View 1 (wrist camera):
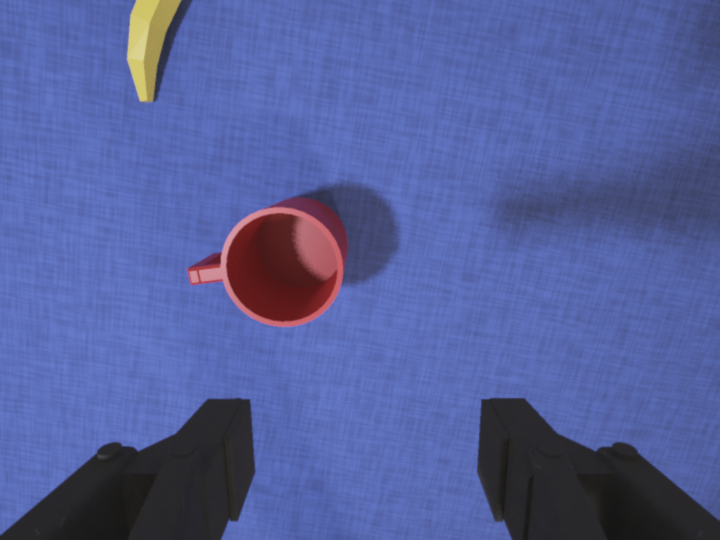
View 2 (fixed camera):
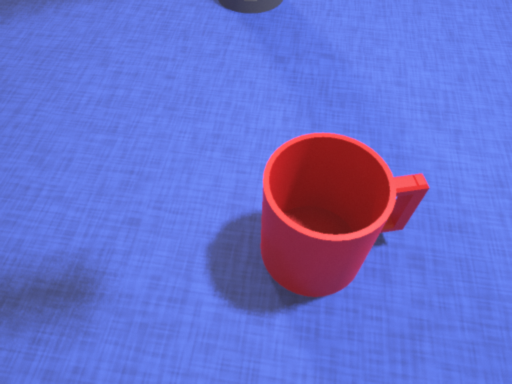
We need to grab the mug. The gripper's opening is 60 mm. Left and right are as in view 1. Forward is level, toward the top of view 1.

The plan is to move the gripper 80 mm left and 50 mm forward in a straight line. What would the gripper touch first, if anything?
Nothing
